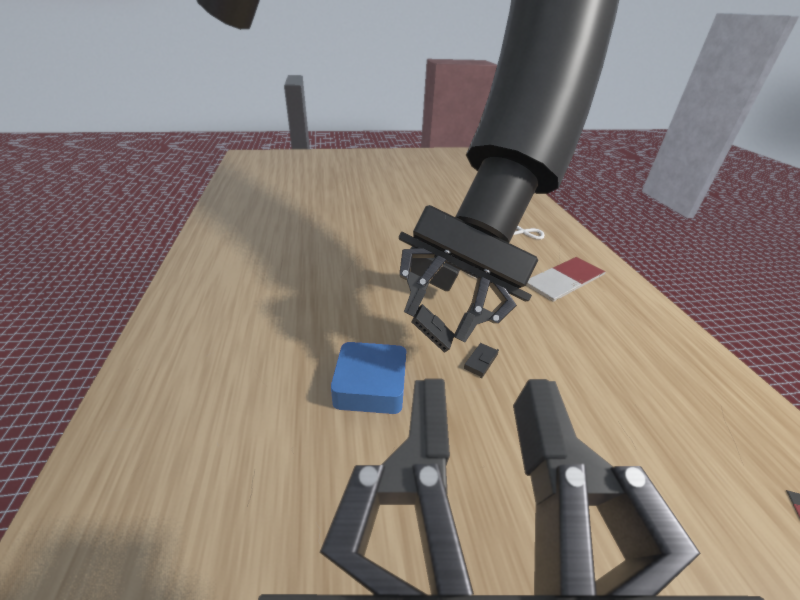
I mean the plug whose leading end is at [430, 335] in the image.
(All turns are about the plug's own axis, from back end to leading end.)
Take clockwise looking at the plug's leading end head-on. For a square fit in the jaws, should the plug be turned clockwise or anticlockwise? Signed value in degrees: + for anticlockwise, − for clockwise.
19.9
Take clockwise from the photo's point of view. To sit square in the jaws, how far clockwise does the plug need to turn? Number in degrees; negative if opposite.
-19.9
